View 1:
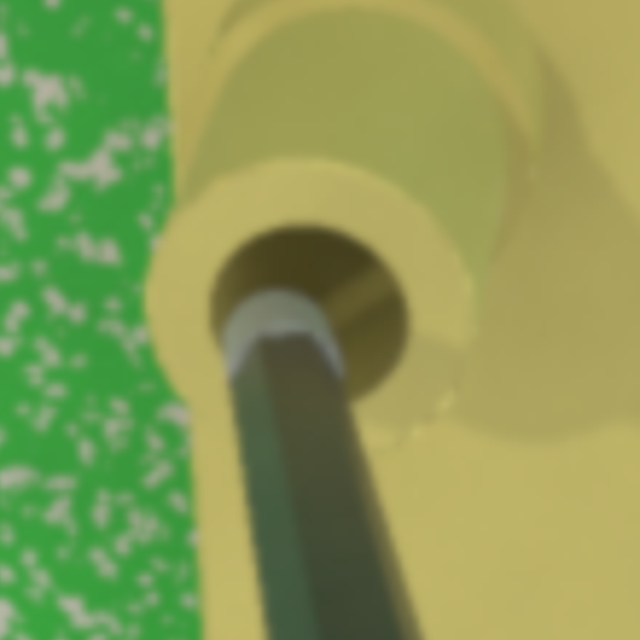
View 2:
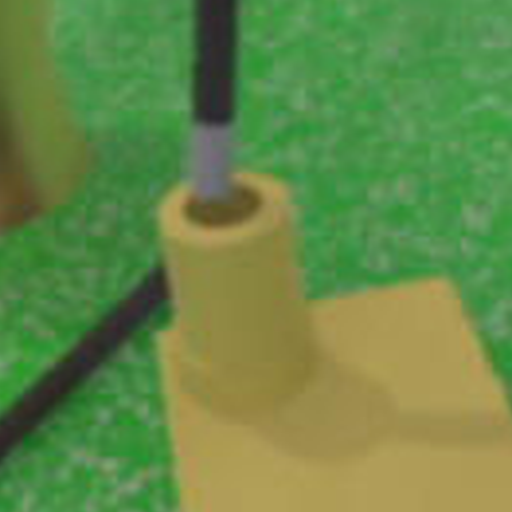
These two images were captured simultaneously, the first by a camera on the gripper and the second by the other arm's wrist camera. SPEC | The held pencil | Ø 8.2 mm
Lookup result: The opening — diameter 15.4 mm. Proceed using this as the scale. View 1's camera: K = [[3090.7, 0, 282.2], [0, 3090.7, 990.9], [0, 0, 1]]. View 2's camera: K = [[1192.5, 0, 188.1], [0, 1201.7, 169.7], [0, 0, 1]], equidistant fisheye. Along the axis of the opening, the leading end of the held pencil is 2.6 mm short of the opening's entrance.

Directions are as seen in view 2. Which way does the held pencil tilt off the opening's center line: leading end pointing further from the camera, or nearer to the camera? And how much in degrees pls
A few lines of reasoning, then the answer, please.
If it were straight, the held pencil would be seen about 58° from end-on
It's seen about 75° from end-on
Its back end leans 75 - 58 = 17° further from the camera, so its leading end points nearer to the camera
Answer: Nearer, 17 deg
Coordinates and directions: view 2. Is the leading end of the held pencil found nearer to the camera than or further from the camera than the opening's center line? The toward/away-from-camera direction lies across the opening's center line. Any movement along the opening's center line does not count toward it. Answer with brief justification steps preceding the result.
View 2: leading end at (210, 197), opening at (222, 205)
View 1: leading end at (276, 343), opening at (308, 318)
Let g be the gap along the axis, d the offset away from view 2's camera, and s the offset to the right in view 2
s ≈ -2.1 mm
In view 2 it looks 1.7 mm out along the axis: 0.84 g + 0.54 d = 1.7
In view 1 it looks 2.5 mm out along the axis: 0.47 g - 0.85 d - 0.22 s = 2.5
Solving: g = 2.6 mm, d = -0.9 mm
Answer: Nearer
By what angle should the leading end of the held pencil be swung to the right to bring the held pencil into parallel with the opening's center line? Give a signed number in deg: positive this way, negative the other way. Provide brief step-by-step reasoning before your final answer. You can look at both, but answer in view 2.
Leading end at (210, 197)
30 mm back along its center line: (215, 36)
If it were straight, that would be at (187, 52)
The difference has a component of 31.2 px to the right
At about 5.63 px/mm, that's 31.2 / 5.63 = 5.5 mm
Its back end leans asin(5.5 / 30) = 11° that way, so its leading end points to the left
Answer: +11
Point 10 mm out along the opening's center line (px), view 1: (289, 381)
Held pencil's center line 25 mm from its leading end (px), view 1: (293, 415)
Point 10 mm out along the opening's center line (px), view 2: (215, 159)
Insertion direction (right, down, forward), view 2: [0.14, 0.85, 0.51]
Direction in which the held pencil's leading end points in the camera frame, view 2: [-0.03, 0.97, 0.24]
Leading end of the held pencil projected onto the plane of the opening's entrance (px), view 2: (212, 209)
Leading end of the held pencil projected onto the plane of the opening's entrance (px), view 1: (281, 327)
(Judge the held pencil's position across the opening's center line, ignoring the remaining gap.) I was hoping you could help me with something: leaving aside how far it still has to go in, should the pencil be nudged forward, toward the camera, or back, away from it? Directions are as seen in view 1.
forward
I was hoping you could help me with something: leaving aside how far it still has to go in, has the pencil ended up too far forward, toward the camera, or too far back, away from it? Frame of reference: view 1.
back
